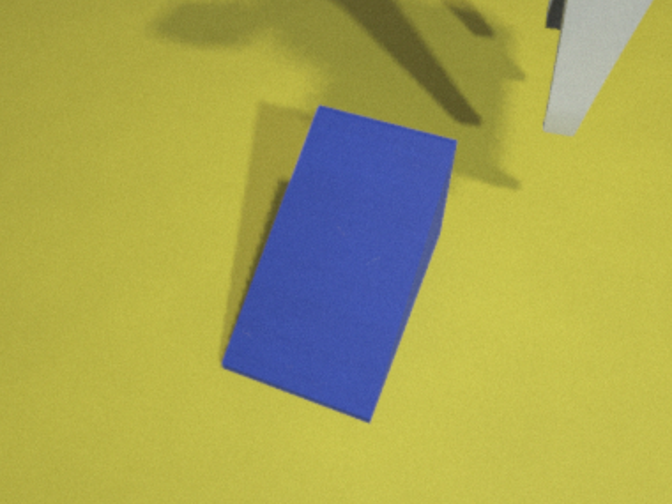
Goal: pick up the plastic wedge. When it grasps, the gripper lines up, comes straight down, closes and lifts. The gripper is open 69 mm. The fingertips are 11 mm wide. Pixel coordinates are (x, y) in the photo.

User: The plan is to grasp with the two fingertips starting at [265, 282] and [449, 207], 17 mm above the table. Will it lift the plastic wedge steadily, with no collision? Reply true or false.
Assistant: false
